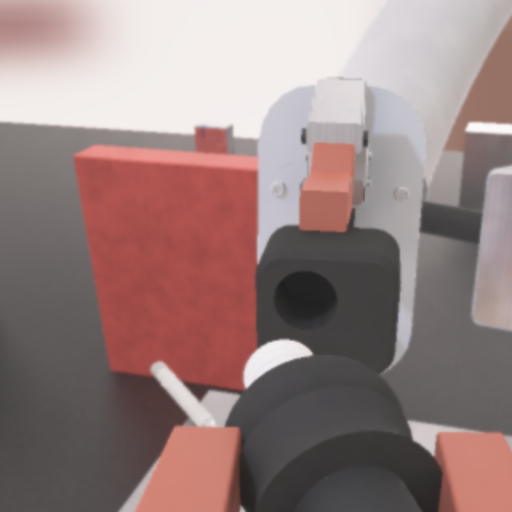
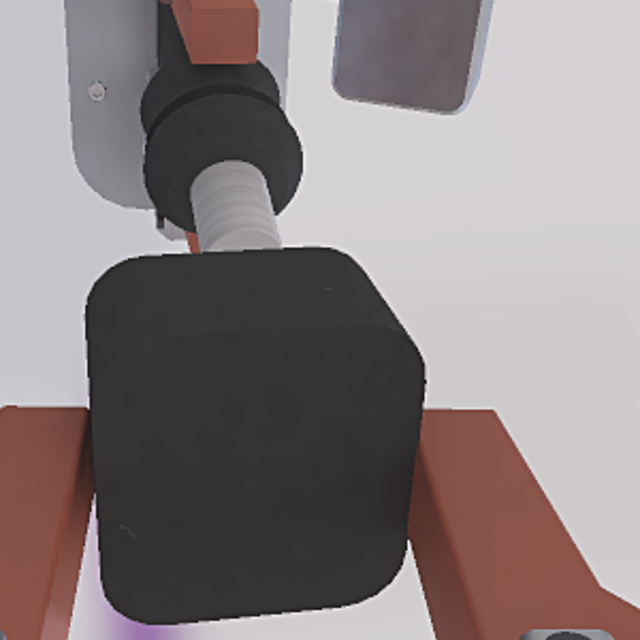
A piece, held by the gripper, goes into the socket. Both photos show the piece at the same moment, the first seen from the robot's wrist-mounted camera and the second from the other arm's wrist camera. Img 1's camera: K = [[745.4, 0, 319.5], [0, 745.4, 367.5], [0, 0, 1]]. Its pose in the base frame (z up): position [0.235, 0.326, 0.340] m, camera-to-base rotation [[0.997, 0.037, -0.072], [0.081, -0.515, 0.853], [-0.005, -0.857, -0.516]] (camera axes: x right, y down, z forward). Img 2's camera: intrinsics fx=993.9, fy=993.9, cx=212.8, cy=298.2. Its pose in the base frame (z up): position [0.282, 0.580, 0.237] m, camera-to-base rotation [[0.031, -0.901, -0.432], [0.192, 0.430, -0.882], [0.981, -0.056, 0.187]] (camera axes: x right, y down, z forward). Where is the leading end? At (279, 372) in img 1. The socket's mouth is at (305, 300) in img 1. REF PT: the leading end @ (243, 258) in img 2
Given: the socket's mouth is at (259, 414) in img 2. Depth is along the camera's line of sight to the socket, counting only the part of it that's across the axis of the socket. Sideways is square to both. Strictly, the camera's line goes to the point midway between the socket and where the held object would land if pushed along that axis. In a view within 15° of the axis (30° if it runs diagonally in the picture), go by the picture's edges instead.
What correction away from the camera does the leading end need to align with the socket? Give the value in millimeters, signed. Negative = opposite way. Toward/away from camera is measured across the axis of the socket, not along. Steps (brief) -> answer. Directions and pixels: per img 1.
Img 1: leading end at (279, 372), socket at (305, 300)
Img 2: leading end at (243, 258), socket at (259, 414)
Let g be the gap along the axis, d the offset away from img 1's camera, and s the offset to the right in img 1
s ≈ -1.4 mm
In img 1 it looks 13.2 mm out along the axis: 0.41 g + 0.91 d + 0.01 s = 13.2
In img 2 it looks 24.2 mm out along the axis: 0.56 g + 0.08 d + 0.82 s = 24.2
Solving: g = 46.2 mm, d = -6.3 mm
Answer: 6.3

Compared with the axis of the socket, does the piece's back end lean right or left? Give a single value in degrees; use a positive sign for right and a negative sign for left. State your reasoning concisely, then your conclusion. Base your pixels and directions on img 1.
Leading end at (279, 372)
30 mm back along its center line: (328, 470)
If it were straight, that would be at (252, 474)
The difference has a component of 73.0 px right
At about 7.06 px/mm, that's 73.0 / 7.06 = 10.3 mm
Its back end leans asin(10.3 / 30) = 20° that way, so its leading end points left
Answer: 20

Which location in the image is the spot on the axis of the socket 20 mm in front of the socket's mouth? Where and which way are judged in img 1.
(296, 338)

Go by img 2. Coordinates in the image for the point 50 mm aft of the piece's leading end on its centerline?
(204, 80)

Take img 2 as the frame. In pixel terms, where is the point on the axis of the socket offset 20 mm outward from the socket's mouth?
(232, 335)

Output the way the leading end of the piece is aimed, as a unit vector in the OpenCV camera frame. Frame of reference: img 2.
[0.13, 0.72, -0.68]

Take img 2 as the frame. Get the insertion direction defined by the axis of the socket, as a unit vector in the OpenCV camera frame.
[0.15, 0.43, -0.89]

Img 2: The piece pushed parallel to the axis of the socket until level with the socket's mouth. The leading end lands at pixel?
(310, 411)

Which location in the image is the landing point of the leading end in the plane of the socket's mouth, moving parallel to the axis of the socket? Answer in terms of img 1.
(305, 276)
